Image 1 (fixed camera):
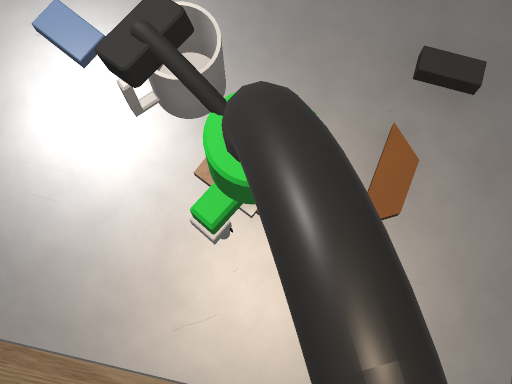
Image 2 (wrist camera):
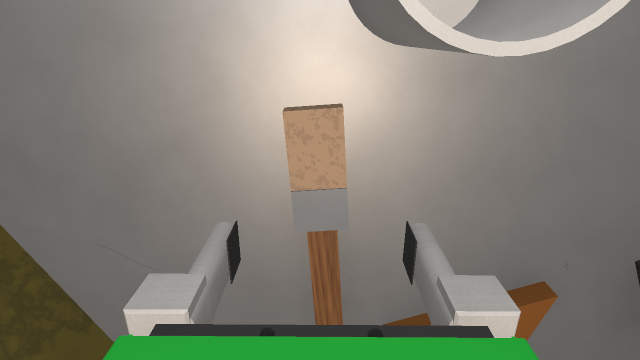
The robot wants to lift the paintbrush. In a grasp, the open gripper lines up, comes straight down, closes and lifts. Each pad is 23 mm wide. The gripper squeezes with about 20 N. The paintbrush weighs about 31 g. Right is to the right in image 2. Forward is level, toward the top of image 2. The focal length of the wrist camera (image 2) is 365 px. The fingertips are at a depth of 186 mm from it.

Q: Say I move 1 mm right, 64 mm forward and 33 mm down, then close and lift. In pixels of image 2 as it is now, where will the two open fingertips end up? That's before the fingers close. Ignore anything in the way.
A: (244, 102) and (404, 102)

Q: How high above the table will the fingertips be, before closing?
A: 7 mm

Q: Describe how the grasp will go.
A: It's held firmly, and lifts cleanly.
